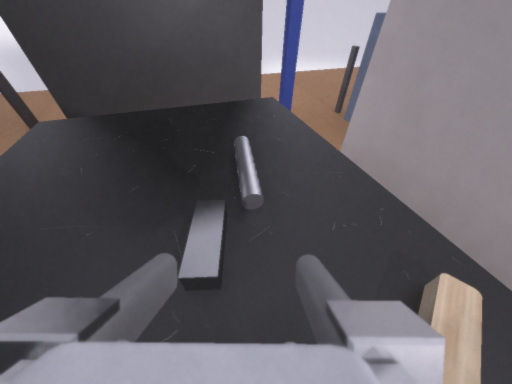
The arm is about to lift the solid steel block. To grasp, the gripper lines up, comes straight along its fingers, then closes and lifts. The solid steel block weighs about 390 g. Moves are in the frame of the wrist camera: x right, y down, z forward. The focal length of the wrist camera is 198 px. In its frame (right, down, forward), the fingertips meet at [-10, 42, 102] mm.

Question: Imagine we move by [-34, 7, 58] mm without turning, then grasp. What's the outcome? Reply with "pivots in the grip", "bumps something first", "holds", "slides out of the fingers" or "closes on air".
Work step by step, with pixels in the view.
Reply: Open fingertips: [163, 252] and [238, 253]
Their height above the table: 19 mm
Way in: clear.
The fingers overlap it by 20 mm from their tips.
Width at the pads: 27 mm
Once gripped, the pads press on it head-on.
Weight: about 390 g
Center of mass: [207, 239]
The pads can hold that.
Answer: holds

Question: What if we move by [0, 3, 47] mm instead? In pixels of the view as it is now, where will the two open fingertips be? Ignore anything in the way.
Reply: [202, 252] and [283, 253]

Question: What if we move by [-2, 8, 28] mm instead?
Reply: [191, 268] and [284, 269]

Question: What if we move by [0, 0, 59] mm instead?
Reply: [206, 243] and [281, 244]

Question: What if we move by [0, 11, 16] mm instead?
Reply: [187, 281] and [290, 282]
